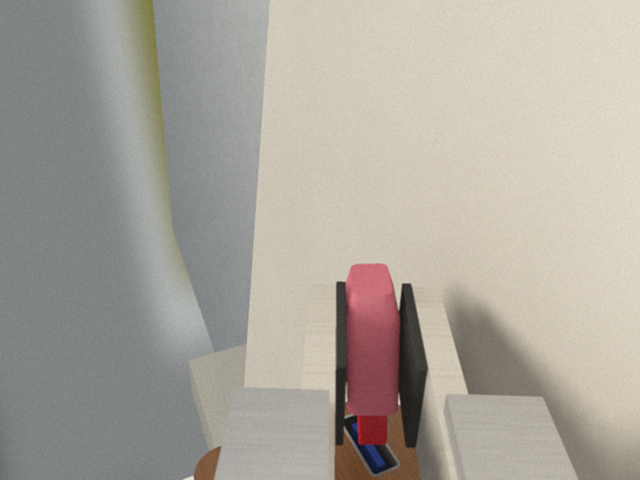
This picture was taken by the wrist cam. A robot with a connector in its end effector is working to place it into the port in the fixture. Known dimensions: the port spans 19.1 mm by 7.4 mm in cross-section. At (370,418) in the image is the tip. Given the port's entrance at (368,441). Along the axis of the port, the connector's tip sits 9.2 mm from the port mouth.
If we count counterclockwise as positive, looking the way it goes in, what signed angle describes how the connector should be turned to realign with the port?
27°
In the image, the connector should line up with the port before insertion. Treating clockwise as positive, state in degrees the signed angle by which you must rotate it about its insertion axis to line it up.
-27°
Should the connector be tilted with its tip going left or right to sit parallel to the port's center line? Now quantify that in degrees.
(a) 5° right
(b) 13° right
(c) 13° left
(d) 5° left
d
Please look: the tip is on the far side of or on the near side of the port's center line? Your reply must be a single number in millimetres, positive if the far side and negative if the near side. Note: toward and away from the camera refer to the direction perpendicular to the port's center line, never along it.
0
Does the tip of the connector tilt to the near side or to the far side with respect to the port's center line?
near side
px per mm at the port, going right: 3.7
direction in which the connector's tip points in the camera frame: [0.04, 0.92, 0.39]
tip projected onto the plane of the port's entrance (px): (368,441)
